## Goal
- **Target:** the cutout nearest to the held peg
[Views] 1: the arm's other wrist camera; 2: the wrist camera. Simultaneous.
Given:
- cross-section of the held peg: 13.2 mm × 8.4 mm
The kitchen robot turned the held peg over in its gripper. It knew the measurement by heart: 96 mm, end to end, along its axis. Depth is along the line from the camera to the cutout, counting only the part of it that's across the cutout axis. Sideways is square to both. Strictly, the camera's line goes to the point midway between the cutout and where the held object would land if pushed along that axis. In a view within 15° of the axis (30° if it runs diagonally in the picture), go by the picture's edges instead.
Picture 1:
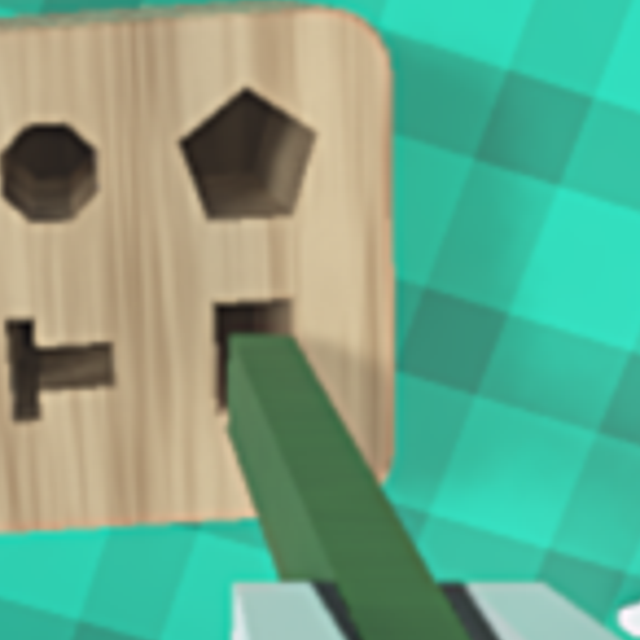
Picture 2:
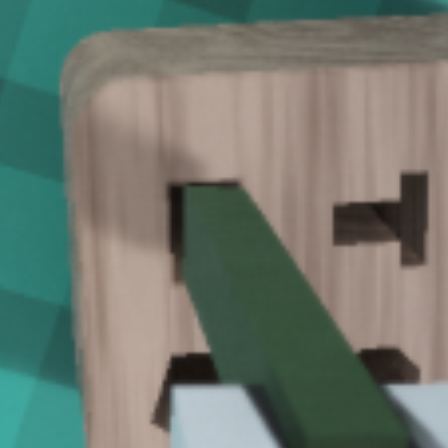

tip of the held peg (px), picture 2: (213, 233)

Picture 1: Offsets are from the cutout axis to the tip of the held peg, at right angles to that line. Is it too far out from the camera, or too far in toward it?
Too far out from the camera, 2 mm.
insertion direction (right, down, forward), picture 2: [0.00, -0.28, 0.96]
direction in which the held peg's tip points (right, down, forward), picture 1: [-0.02, -0.32, 0.95]
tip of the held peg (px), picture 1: (260, 384)

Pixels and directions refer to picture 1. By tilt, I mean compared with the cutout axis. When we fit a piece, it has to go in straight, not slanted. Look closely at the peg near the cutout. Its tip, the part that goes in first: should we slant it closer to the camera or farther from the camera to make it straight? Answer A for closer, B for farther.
B
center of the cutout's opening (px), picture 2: (206, 233)
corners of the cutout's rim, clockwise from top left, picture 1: (214, 303), (291, 298), (294, 406), (218, 411)

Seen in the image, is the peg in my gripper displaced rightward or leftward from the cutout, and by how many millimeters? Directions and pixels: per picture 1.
Leftward, 1 mm
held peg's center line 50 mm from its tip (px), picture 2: (267, 340)
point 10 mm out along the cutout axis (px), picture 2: (215, 253)
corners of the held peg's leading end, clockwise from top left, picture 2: (185, 187), (244, 187), (241, 278), (182, 278)
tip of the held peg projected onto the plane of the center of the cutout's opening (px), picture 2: (207, 219)
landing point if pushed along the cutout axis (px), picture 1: (253, 371)

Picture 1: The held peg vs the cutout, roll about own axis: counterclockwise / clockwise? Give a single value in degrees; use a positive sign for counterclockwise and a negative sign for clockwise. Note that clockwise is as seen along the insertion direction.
-4
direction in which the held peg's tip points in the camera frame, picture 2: [0.02, -0.24, 0.97]
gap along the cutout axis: 7 mm
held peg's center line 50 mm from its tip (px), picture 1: (326, 531)
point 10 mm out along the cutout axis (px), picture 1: (263, 374)
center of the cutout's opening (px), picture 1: (254, 355)
